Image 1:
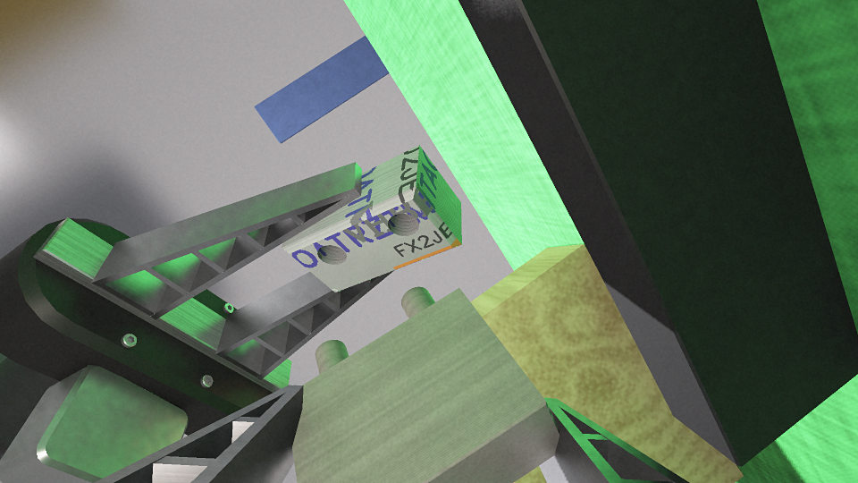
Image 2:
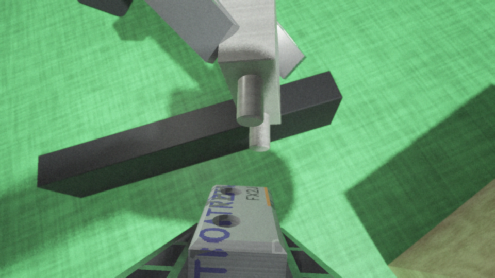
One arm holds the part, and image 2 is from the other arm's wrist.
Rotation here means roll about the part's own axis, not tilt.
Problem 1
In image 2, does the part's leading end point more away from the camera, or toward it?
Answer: Toward
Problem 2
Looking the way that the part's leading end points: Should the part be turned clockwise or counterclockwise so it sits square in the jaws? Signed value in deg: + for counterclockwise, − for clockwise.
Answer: -27
